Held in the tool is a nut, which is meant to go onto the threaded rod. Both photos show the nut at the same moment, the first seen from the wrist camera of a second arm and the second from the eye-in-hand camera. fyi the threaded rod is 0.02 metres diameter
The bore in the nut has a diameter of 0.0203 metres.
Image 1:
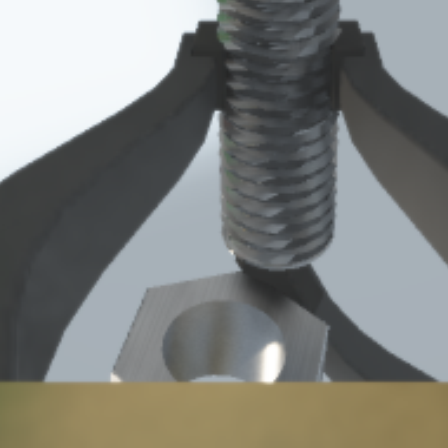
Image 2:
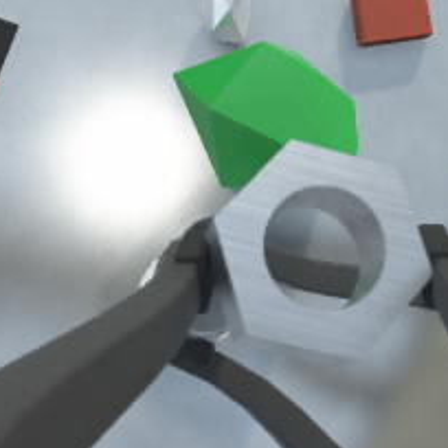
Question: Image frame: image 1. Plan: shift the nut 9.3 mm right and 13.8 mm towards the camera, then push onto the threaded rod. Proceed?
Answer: No. That move goes the wrong way. Tilt the nut's rear end 4.4° right, pivoting on its leading end. Move the nut 9.3 mm right and 13.8 mm away from the camera. Then guide it straight on.
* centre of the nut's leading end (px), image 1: [224, 347]
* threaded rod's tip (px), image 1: [278, 231]
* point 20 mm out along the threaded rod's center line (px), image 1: [278, 321]
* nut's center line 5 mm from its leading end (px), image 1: [222, 370]
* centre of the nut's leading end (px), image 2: [304, 263]
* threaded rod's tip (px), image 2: [206, 281]
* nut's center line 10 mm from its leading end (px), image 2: [316, 254]
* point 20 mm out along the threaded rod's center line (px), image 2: [214, 272]
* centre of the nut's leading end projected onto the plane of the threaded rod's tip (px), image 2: [294, 268]
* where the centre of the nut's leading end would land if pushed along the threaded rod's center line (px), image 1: [223, 292]
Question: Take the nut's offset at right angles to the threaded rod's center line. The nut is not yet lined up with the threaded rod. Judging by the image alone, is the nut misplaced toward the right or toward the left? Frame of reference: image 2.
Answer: Toward the right
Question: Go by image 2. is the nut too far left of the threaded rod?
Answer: no
